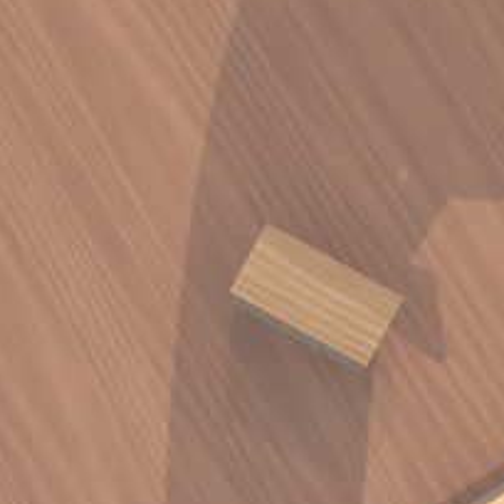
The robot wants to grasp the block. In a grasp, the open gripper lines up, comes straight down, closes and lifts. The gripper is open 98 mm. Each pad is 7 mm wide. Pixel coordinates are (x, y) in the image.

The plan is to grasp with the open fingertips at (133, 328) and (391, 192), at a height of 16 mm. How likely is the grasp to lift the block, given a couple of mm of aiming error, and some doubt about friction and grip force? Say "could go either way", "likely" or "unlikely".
unlikely
